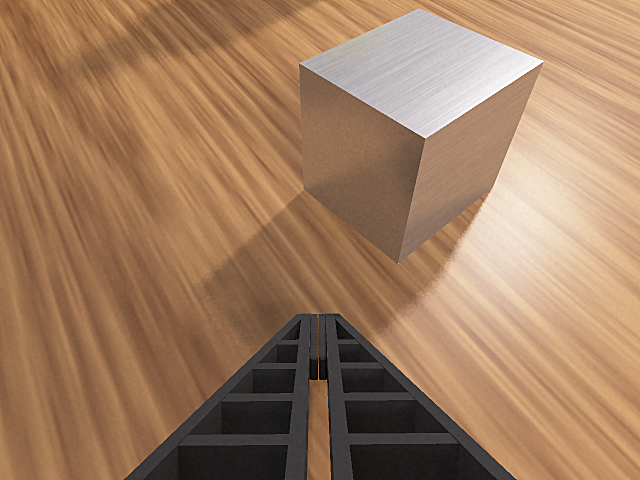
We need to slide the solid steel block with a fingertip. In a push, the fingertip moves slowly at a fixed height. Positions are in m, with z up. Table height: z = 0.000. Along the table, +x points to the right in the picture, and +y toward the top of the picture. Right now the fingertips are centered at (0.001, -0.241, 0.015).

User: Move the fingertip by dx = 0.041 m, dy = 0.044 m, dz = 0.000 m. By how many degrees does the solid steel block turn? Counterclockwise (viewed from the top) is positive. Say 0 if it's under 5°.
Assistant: 15

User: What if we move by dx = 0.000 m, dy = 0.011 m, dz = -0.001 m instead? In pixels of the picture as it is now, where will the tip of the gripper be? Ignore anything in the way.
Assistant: (318, 294)

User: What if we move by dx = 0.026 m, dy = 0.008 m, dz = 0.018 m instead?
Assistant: (415, 263)

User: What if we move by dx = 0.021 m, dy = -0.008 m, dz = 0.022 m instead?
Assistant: (404, 307)
